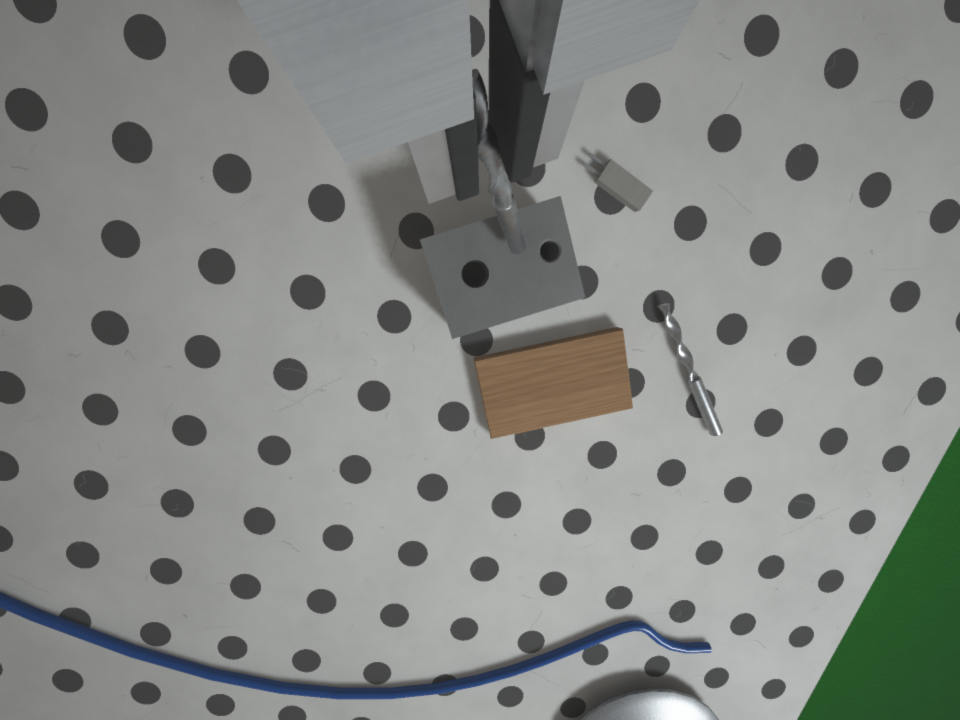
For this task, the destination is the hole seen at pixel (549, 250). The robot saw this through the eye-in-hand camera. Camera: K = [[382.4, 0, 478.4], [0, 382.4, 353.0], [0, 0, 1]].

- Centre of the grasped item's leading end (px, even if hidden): (518, 246)
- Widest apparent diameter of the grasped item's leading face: 14 px
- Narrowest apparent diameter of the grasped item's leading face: 13 px
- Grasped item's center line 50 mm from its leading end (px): (496, 179)
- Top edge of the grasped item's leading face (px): (518, 240)
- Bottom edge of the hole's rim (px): (549, 261)
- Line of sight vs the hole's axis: 14 degrees
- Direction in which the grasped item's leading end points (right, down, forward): [0.23, 0.13, 0.97]
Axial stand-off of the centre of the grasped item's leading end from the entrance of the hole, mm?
Hard to tell when looking along the axis: probably 0 to 8 mm. A look from the side would settle it.
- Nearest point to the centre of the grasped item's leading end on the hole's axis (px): (552, 250)
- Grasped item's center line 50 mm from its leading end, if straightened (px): (544, 234)
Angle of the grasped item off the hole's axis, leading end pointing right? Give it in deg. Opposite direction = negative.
16
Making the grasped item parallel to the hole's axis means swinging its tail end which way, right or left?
Right
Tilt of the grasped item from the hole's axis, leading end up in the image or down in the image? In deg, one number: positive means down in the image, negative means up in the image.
19
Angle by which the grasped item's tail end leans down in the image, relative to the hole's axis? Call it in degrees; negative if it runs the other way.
-19
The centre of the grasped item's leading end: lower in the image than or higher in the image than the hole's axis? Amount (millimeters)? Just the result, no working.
Higher, 1.4 mm
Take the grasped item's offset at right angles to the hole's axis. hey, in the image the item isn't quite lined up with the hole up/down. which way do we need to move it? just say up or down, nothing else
down
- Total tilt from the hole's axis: 25 degrees
